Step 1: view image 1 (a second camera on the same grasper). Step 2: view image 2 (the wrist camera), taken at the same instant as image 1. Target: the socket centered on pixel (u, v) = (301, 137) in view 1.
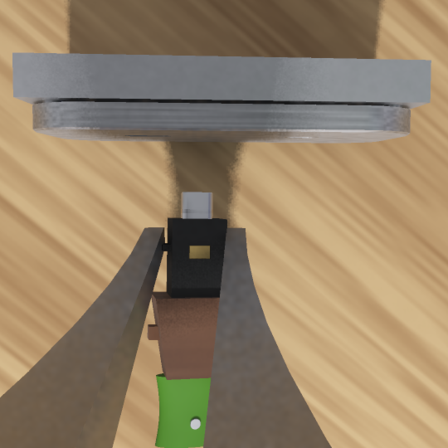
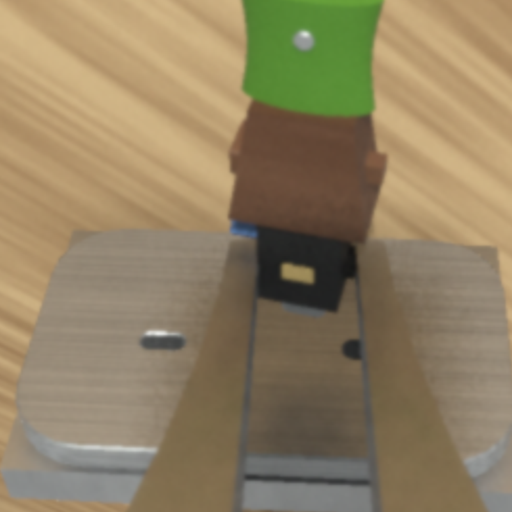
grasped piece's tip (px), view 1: [197, 192]
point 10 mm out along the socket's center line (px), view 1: [300, 184]
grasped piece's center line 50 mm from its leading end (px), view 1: [193, 429]
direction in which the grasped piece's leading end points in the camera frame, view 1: [0.02, -1.00, -0.03]
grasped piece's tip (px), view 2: [304, 307]
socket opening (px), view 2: [162, 341]
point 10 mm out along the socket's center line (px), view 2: [155, 297]
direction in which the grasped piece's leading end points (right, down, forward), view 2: [-0.01, 0.66, 0.75]
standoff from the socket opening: 11.7 mm
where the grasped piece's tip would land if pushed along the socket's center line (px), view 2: [304, 359]
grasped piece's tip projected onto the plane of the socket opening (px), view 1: [197, 135]

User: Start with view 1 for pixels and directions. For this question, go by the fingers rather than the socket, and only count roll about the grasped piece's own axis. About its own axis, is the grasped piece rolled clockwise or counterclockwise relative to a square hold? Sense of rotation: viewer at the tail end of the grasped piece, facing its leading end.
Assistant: clockwise

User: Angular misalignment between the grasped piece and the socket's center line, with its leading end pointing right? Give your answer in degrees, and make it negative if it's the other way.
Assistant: +0.8

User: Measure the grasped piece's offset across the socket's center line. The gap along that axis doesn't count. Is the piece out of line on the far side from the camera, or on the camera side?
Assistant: On the camera side, 3.8 mm.

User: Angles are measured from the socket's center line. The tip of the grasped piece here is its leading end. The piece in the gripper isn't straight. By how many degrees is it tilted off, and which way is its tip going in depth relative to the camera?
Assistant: 2.5°, tip away from the camera

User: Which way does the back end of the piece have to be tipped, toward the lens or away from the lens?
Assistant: Away from the lens
